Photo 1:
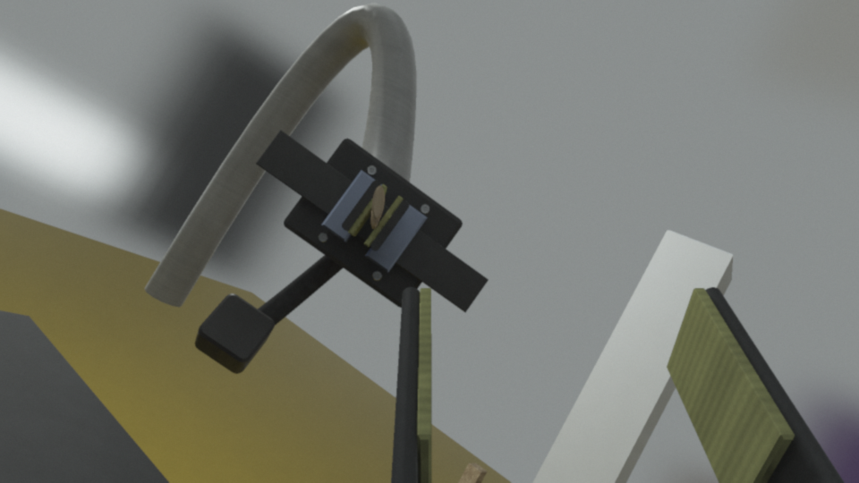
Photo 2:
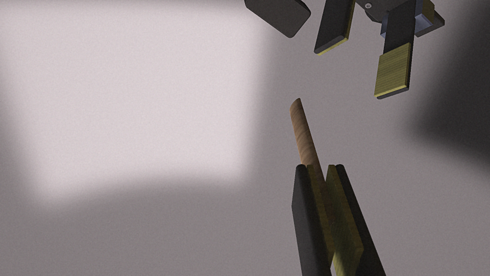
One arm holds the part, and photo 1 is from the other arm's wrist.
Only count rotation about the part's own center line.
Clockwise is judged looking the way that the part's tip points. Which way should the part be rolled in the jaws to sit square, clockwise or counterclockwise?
Counterclockwise
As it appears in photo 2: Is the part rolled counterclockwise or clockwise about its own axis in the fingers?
Clockwise
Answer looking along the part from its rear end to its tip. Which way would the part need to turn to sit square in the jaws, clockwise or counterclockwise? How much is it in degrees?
29° counterclockwise
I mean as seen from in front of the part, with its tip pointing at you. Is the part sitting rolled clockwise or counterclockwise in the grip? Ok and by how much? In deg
29° counterclockwise
